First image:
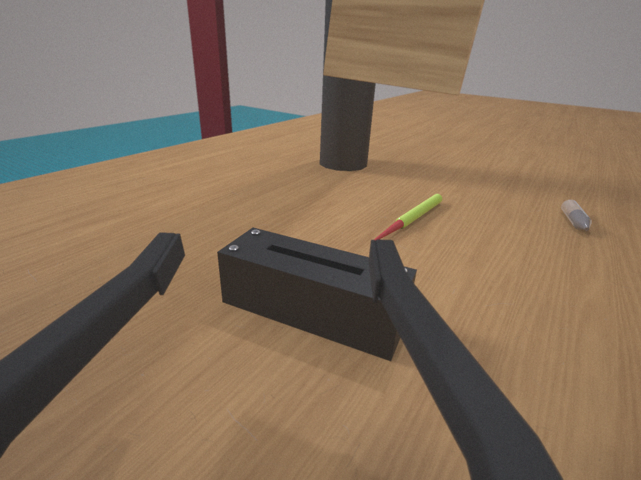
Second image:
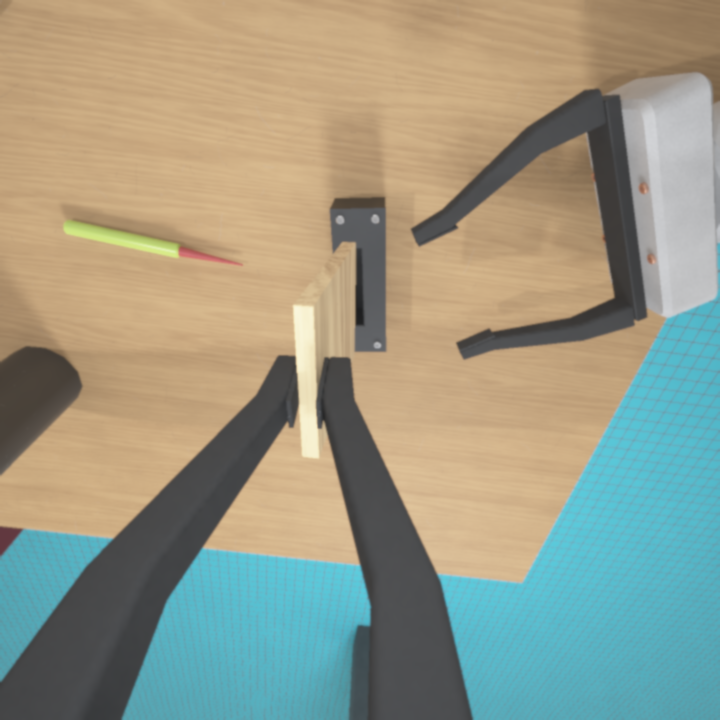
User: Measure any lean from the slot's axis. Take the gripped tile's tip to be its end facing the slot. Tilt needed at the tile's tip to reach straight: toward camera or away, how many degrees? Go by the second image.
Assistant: Toward, 2.1°
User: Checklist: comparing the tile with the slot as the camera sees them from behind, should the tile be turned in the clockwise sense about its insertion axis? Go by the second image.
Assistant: No
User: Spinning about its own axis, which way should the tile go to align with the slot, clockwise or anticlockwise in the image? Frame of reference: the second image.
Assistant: It should go anticlockwise.
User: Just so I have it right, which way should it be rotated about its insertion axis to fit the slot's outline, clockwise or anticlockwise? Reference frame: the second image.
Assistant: Anticlockwise
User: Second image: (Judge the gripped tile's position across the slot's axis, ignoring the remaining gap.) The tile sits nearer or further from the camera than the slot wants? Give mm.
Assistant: Nearer, 26 mm.
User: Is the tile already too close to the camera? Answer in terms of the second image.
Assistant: Yes
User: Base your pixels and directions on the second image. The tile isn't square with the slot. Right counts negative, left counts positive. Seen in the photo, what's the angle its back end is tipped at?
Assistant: 6.2°
